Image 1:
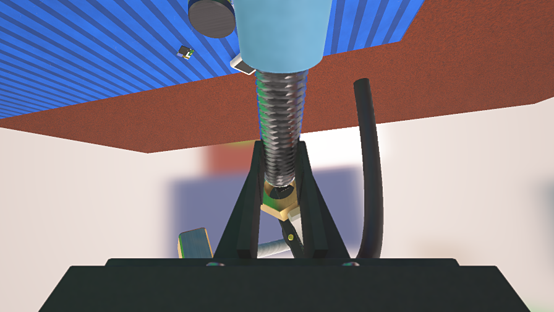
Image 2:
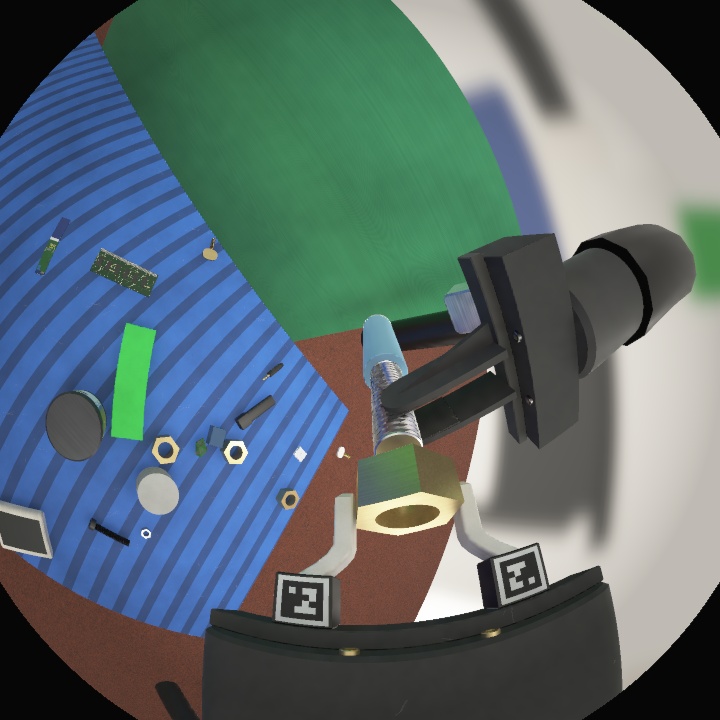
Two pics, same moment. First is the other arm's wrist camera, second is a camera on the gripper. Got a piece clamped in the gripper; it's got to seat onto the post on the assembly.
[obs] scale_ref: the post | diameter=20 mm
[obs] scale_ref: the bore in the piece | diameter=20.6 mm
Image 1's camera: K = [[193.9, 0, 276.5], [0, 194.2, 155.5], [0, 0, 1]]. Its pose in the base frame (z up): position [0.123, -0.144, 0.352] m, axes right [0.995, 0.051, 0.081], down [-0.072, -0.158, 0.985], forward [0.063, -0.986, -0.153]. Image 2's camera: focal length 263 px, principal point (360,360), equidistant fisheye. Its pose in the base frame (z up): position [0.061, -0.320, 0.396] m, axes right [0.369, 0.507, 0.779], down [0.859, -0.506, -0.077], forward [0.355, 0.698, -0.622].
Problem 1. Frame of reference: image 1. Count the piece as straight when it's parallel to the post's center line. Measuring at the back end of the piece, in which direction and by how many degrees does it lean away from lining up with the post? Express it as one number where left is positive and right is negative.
-10°
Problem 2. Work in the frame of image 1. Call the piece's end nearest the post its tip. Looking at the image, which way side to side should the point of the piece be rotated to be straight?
Right
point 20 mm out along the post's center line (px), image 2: (405,491)
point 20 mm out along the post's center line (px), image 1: (279,191)
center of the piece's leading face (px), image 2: (402,474)
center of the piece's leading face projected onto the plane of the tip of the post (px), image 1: (279,174)
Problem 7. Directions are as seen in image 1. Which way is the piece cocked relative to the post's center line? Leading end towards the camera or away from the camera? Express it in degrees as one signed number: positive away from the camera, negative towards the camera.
-5
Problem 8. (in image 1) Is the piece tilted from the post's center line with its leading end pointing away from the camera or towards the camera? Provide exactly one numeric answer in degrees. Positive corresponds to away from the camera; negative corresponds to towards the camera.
-5
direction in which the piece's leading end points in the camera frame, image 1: [-0.18, -0.59, -0.79]
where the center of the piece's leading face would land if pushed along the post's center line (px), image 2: (399,452)
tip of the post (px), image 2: (399,452)
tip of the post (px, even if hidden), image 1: (279,174)
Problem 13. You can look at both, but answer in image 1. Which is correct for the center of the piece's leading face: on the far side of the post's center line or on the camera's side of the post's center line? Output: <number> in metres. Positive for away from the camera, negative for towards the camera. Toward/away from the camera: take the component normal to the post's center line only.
0.0000
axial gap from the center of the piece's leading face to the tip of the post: 0.0119 m
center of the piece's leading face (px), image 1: (279,184)
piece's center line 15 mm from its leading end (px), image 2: (407,512)
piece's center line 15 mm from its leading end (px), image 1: (282,194)
